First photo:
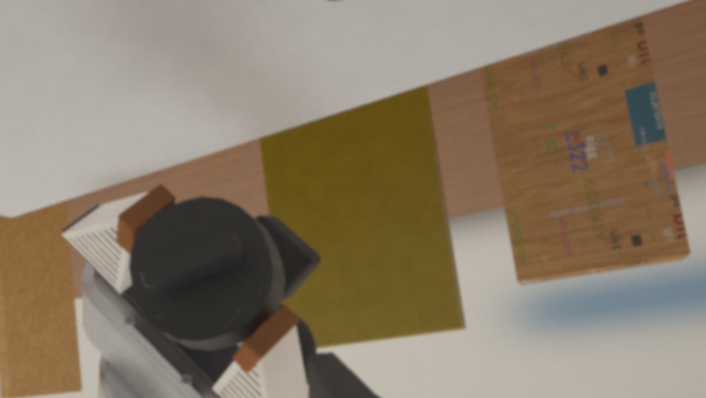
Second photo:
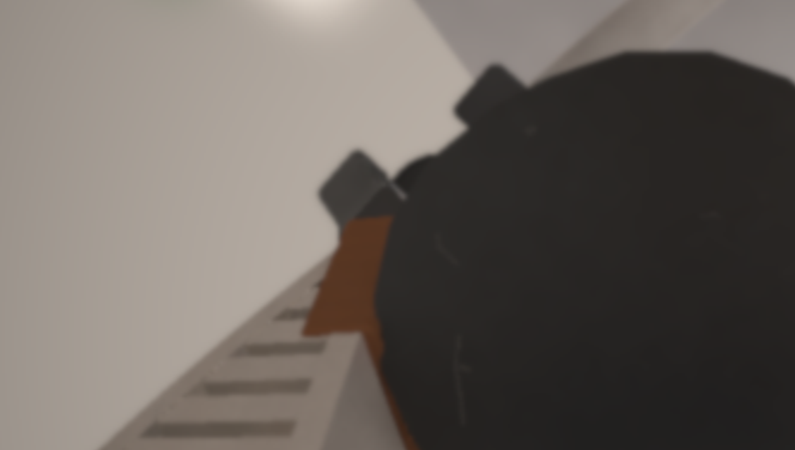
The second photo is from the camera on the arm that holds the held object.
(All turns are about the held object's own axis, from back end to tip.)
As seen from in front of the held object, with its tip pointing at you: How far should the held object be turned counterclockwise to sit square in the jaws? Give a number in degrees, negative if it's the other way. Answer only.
25
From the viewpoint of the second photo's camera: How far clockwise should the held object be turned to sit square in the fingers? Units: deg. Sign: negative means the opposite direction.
25
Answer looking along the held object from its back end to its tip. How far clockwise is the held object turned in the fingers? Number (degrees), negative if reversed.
-25
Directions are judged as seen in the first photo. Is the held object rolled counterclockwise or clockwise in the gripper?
clockwise
